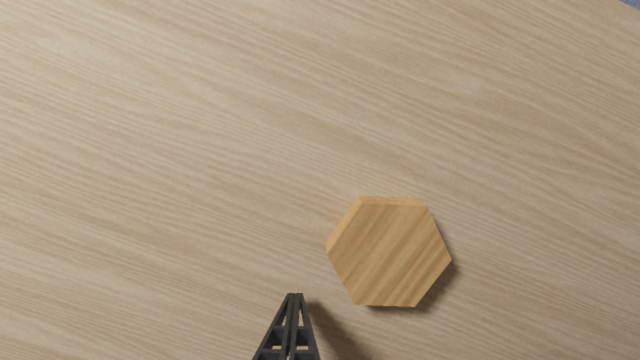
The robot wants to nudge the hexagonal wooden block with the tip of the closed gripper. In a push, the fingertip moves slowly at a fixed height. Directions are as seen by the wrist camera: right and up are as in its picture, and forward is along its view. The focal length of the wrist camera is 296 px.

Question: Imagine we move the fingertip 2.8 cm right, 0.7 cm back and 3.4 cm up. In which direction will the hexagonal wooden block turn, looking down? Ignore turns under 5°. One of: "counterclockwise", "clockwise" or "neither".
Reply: clockwise

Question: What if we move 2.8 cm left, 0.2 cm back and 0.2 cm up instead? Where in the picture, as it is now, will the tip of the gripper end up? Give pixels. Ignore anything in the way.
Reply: [245, 296]

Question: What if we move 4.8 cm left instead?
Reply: [210, 297]

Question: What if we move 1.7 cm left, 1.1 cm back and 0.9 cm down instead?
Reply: [262, 324]

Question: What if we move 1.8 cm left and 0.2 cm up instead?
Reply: [263, 294]

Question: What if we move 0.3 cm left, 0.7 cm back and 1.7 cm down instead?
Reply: [287, 334]
